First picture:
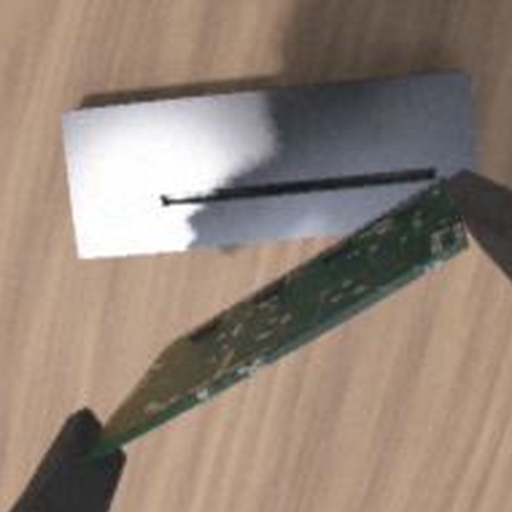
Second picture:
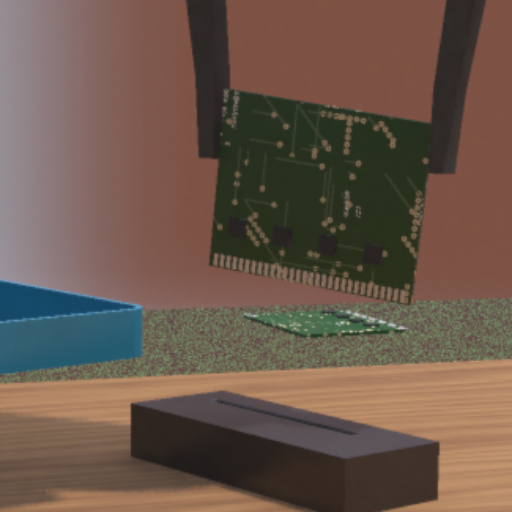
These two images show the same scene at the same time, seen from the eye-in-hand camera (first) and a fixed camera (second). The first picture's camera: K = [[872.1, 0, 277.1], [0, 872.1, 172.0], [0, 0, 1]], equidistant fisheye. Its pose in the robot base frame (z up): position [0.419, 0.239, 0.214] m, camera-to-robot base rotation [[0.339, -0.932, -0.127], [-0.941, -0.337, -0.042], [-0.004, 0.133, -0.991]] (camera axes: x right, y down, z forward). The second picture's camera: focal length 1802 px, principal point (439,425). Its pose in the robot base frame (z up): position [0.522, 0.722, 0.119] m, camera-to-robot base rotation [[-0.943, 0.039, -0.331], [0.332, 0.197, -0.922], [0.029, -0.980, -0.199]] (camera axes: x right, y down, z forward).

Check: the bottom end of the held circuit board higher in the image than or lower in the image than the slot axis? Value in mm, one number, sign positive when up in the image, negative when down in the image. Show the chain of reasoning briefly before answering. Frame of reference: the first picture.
Leading end at (303,266), slot at (298,187)
Gap along the axis ≈ 37.6 mm
Pushed straight in, it lands at (299,227)
Its miss has a component of 39.6 px down in the image
Scale that way ≈ 4.29 px/mm
Offset = 39.6 / 4.29 = 9.2 mm
Answer: -9.2

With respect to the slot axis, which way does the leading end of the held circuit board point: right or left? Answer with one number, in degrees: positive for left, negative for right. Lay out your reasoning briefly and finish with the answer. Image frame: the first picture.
Leading end at (303,266)
50 mm back along its center line: (262,359)
If it were straight, that would be at (313,355)
The difference has a component of 51.3 px left
At about 7.52 px/mm, that's 51.3 / 7.52 = 6.8 mm
Its back end leans asin(6.8 / 50) = 8° that way, so its leading end points right
Answer: -8

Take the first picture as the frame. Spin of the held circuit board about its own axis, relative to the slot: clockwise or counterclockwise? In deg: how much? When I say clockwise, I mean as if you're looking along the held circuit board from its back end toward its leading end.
counterclockwise, 28 degrees

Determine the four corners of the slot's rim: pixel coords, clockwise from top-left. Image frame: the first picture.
(163,196), (431,169), (432,178), (164,205)

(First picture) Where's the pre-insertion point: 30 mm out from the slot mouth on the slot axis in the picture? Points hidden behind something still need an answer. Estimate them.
(301,210)

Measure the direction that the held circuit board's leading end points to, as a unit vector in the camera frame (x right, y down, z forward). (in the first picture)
[0.14, -0.15, 0.98]

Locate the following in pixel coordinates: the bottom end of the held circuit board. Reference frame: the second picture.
(309,284)

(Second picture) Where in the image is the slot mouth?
(281,416)

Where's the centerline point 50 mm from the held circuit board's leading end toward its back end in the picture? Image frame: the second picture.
(327,111)

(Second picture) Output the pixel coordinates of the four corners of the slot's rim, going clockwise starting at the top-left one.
(212,400), (217,399), (356,433), (351,434)

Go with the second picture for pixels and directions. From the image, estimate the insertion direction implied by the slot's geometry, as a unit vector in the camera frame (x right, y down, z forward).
[-0.03, 0.98, 0.20]

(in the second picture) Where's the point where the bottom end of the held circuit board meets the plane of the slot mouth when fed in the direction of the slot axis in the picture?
(307,412)
